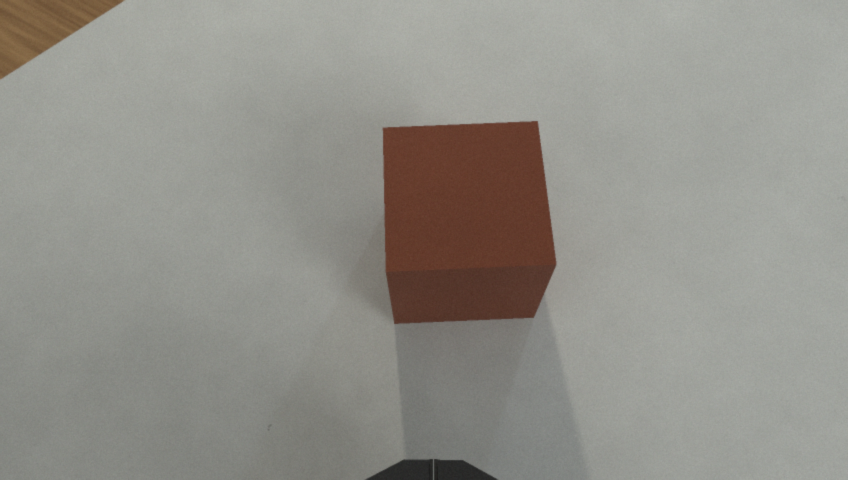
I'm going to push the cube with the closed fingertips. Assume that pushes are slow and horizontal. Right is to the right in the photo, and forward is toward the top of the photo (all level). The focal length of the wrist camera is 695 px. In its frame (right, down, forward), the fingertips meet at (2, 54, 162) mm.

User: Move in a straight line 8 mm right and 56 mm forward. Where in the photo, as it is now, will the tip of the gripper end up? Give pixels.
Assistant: (460, 252)

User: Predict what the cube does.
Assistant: It slides along with almost no turn.
